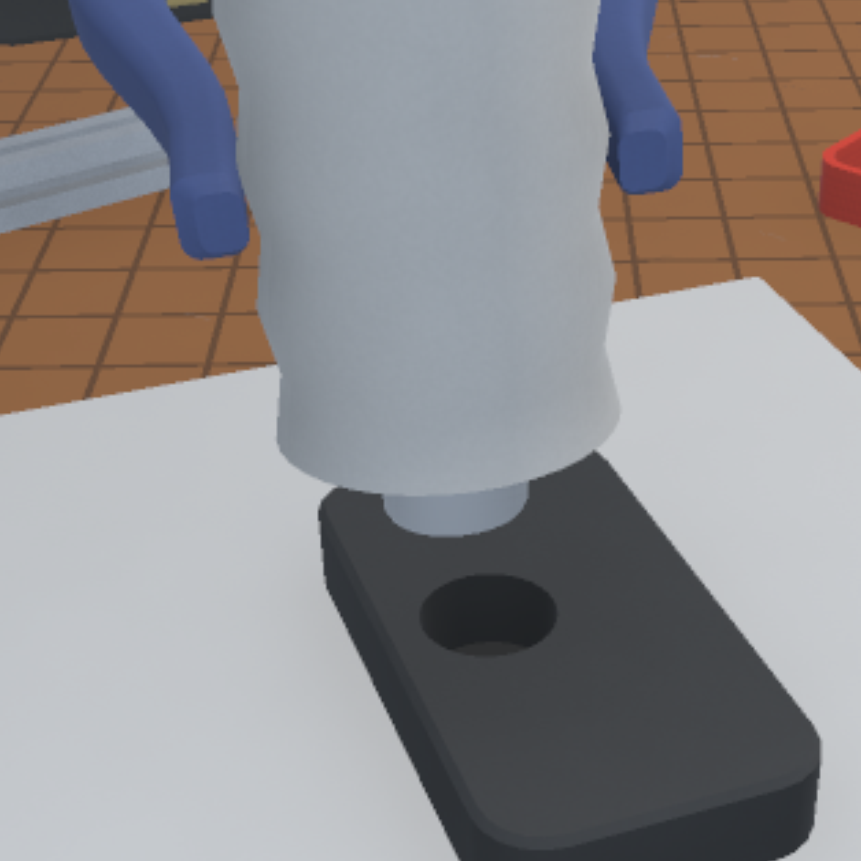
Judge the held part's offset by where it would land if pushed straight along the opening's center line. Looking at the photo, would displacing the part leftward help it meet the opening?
No
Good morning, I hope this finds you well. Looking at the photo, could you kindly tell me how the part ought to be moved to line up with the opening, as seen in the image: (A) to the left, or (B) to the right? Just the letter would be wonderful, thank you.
B
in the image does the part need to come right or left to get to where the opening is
right
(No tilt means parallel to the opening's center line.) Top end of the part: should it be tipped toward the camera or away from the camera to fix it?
toward
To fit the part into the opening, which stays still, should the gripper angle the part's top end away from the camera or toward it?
Angle the top end 6 degrees toward the camera.
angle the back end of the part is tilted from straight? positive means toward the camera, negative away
-6°
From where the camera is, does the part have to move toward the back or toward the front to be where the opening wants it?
back
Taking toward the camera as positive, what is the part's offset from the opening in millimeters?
4.3 mm
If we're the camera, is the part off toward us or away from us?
toward us
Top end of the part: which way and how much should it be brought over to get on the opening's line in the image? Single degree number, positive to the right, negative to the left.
3°
